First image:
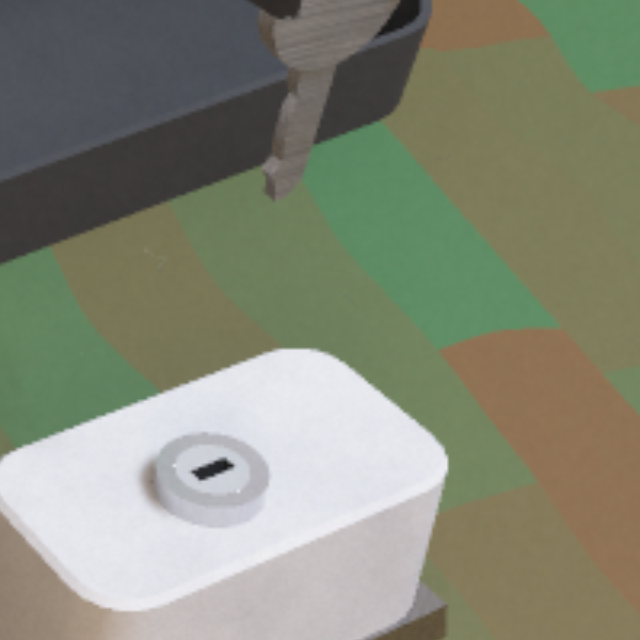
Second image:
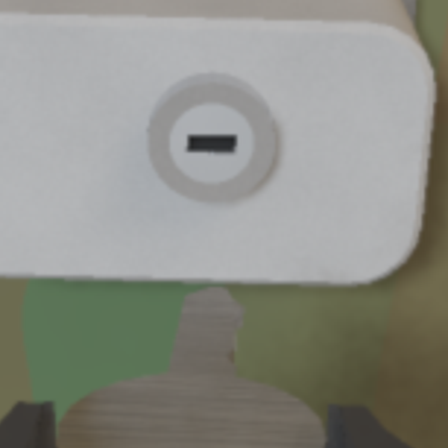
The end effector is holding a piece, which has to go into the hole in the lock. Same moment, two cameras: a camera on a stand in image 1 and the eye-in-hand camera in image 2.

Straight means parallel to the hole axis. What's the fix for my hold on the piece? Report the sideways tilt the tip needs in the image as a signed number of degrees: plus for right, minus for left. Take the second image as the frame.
-5°
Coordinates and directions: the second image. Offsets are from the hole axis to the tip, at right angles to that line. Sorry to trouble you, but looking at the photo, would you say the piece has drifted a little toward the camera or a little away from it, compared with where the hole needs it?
toward
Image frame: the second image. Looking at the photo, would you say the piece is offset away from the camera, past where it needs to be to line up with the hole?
No
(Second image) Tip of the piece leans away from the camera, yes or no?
Yes
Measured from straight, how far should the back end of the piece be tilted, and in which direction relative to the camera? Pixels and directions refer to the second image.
4°, away from the camera
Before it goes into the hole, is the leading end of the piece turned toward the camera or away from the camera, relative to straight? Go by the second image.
away
